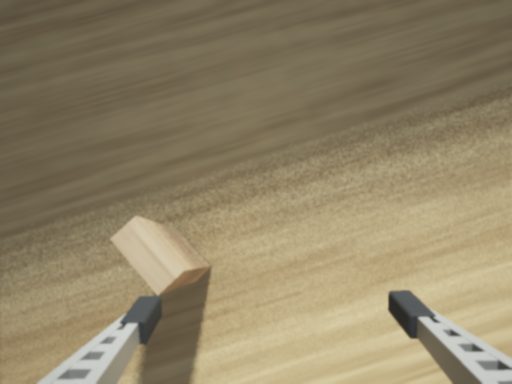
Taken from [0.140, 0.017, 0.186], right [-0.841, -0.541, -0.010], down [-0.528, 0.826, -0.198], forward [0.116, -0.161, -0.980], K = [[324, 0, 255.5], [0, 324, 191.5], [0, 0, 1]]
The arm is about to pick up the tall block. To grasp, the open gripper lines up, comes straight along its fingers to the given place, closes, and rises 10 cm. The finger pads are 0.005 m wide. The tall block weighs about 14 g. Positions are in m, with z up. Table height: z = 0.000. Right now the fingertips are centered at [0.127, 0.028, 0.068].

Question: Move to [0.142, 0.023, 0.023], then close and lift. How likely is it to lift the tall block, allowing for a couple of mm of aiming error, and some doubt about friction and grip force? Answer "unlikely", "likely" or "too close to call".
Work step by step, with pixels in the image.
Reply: Open fingertips: [171, 266] and [329, 262]
Their height above the table: 0.023 m
Way in: a finger hits the tall block at [164, 266].
Answer: unlikely
